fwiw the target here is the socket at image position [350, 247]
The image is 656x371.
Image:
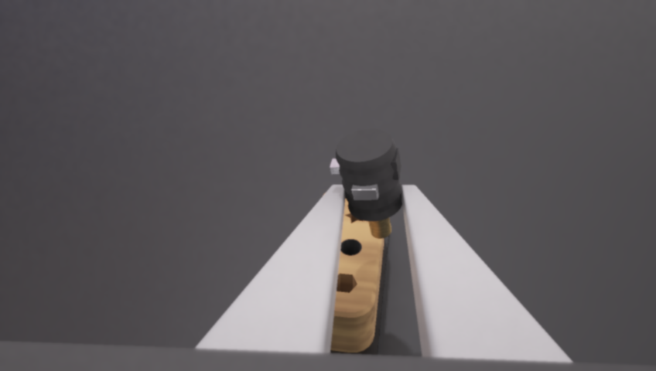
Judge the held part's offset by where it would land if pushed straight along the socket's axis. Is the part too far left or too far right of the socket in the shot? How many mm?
Right, 10.9 mm
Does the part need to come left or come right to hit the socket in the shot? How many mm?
Left, 10.9 mm
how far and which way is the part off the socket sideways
10.9 mm right
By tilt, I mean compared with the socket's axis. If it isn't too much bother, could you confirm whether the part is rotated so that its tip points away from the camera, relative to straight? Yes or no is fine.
No
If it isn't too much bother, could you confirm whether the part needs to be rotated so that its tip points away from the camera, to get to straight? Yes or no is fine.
Yes
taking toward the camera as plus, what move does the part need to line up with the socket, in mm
-3.0 mm
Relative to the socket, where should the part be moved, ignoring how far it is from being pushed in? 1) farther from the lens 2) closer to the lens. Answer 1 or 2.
1
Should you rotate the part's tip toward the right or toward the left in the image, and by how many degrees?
Toward the left, 9°
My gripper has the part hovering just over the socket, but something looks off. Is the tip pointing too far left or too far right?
Too far right.
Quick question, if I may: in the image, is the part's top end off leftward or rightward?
It is off 9° leftward.
